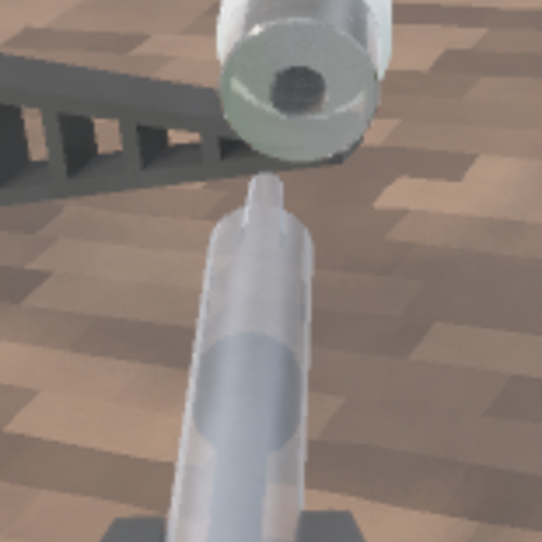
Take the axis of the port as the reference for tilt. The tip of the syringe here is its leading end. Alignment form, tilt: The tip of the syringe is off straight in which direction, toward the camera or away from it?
The tip is off straight by 3.6° away from the camera.

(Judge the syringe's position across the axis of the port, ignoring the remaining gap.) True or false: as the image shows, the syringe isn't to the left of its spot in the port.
False

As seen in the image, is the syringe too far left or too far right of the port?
Too far left

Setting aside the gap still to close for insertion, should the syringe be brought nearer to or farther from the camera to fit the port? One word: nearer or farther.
nearer

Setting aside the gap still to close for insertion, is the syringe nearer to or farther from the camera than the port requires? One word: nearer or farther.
farther
